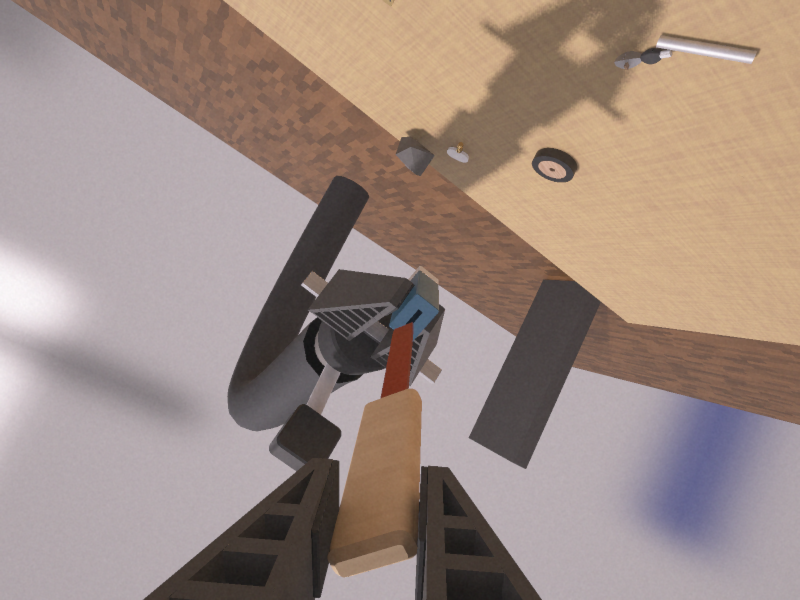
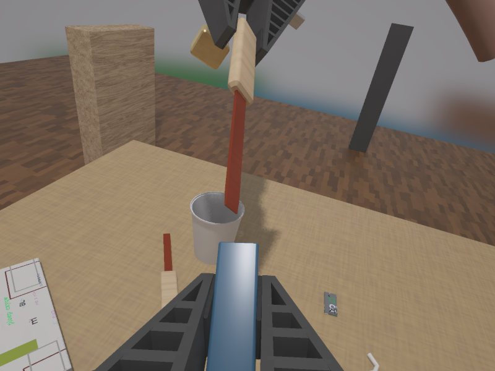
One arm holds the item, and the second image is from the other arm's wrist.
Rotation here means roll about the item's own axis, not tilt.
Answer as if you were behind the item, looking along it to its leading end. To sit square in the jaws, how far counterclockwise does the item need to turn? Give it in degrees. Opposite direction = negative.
-25
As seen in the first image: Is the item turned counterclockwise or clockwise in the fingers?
counterclockwise
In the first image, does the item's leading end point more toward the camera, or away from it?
away
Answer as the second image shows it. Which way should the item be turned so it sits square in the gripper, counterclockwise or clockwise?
counterclockwise
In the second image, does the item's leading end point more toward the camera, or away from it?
toward
